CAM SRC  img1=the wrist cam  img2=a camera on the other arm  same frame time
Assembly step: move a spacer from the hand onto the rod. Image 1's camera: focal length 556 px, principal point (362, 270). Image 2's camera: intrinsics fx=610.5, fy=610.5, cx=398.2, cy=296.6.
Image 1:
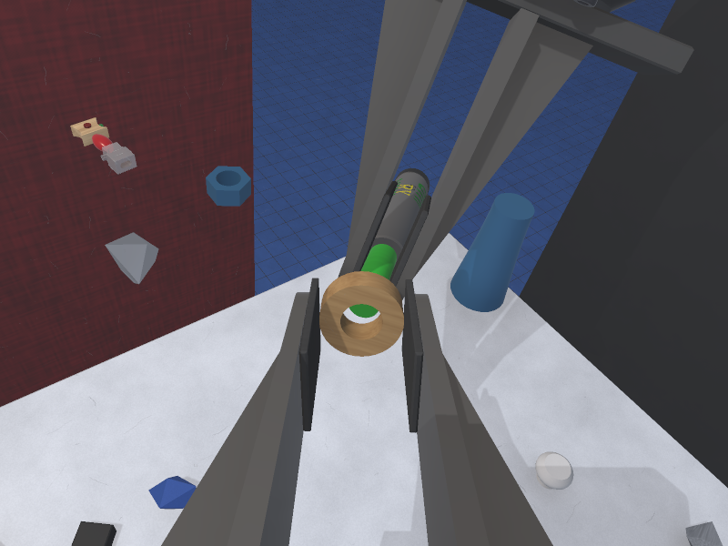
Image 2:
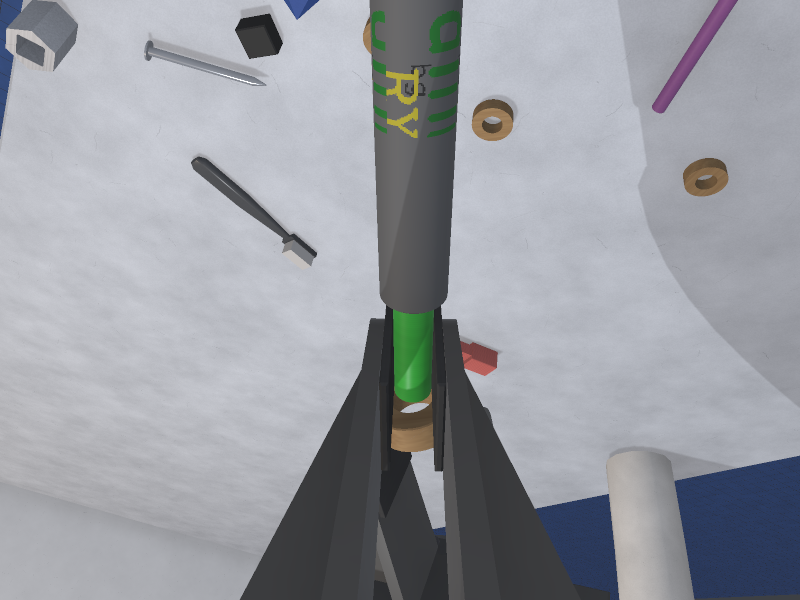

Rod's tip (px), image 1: (363, 303)
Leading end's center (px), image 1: (361, 306)
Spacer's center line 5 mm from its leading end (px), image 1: (361, 316)
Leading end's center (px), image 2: (412, 396)
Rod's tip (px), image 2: (412, 388)
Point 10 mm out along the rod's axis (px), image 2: (412, 416)
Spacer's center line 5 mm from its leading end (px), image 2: (415, 411)
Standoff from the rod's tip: 2.2 mm
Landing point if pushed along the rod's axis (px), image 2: (412, 390)
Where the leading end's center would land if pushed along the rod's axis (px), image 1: (363, 302)
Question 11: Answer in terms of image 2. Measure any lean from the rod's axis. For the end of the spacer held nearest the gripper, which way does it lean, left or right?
right
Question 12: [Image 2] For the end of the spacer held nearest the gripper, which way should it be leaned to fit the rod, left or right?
left
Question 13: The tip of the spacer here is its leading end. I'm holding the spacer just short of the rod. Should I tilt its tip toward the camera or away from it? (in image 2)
Toward the camera.
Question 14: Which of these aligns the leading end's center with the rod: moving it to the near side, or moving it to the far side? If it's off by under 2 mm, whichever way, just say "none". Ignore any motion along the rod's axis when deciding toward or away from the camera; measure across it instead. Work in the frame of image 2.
none
